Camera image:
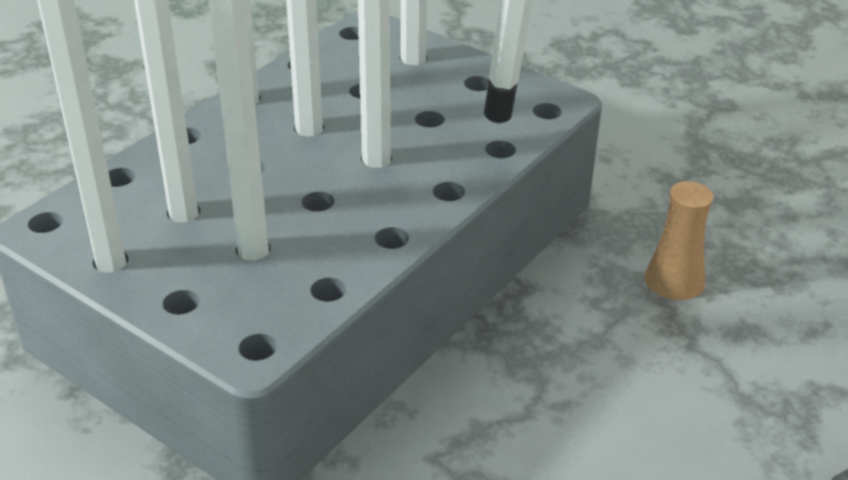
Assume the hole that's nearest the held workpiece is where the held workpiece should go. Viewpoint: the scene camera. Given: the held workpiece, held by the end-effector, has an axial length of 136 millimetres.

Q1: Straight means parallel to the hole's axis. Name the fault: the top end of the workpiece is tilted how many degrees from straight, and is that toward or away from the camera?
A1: 7 degrees toward the camera
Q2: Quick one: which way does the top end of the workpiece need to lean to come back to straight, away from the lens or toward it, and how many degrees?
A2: Away from the lens, 7°
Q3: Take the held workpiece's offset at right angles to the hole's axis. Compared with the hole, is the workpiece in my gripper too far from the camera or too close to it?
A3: It's too far from the camera.
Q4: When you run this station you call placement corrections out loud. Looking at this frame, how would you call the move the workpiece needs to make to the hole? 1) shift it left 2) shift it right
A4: 2
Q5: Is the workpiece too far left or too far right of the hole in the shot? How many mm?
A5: Left, 1.5 mm
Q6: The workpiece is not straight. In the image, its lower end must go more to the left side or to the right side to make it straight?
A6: right
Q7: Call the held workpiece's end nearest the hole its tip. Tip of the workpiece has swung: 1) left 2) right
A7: 1
